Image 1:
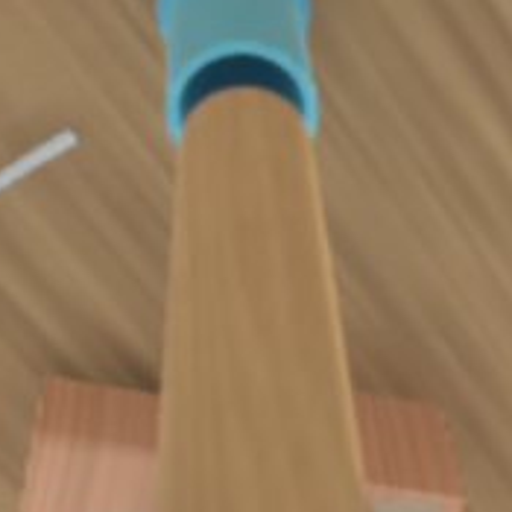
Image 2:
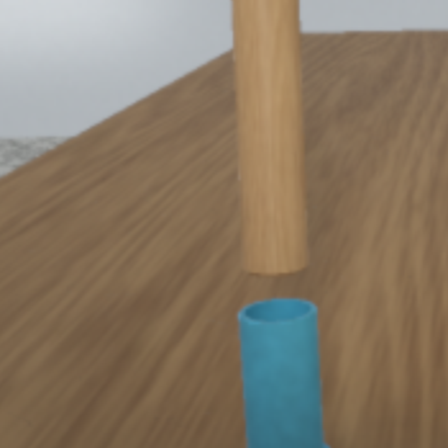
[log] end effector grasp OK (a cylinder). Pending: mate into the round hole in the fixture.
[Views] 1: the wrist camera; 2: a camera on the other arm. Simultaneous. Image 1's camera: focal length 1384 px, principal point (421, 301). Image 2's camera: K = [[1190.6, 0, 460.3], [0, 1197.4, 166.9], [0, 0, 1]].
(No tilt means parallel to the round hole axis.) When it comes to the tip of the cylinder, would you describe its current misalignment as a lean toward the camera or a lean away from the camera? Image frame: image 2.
Toward

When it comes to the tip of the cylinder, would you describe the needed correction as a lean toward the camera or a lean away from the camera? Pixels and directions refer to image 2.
Away

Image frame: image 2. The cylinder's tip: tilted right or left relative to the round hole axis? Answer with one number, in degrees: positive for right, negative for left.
-1

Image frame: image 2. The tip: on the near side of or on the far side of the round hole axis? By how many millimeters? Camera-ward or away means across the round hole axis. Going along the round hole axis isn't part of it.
0 mm

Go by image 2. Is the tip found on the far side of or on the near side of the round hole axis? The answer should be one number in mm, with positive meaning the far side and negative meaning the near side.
0
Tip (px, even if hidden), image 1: (245, 147)
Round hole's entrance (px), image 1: (242, 113)
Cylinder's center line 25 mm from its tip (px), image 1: (248, 225)
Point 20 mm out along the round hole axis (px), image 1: (247, 174)
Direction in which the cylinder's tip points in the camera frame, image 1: [-0.13, -0.48, 0.87]
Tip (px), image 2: (275, 270)
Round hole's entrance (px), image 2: (277, 310)
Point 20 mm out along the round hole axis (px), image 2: (273, 240)
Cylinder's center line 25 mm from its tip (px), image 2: (272, 180)
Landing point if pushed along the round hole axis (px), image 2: (278, 310)
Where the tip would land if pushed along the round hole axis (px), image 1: (242, 113)
